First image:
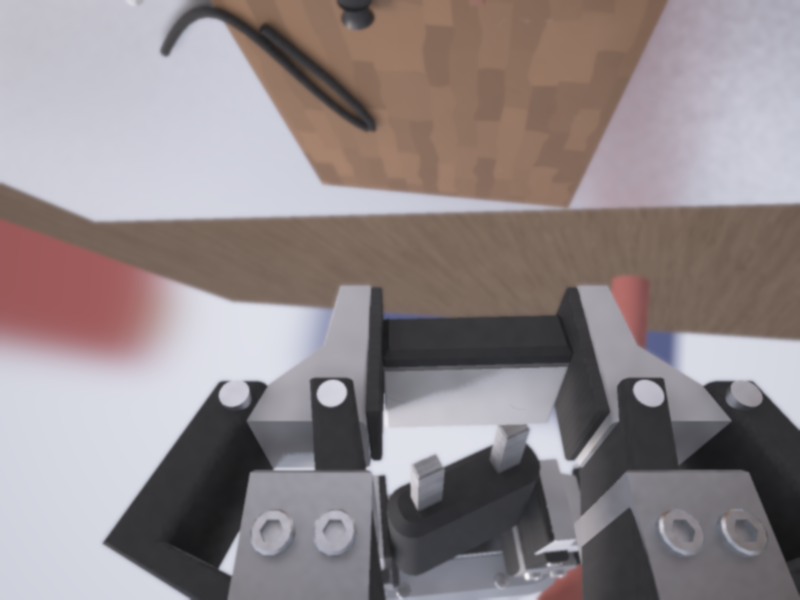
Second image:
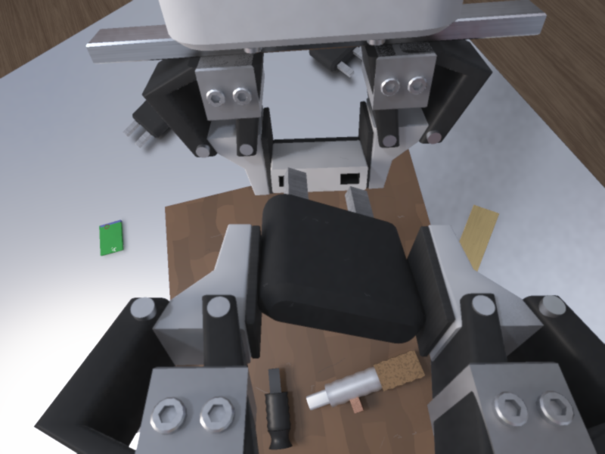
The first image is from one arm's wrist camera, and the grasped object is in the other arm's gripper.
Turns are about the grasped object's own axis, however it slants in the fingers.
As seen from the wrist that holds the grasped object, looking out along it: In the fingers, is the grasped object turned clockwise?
yes
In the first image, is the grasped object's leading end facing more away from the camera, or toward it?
toward
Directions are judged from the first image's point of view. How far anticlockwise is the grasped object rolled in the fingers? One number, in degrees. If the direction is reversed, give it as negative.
19
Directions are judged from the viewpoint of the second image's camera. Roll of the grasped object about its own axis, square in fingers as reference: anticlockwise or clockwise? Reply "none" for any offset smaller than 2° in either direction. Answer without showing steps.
clockwise
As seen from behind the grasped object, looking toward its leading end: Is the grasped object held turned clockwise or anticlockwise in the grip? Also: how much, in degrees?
19° clockwise
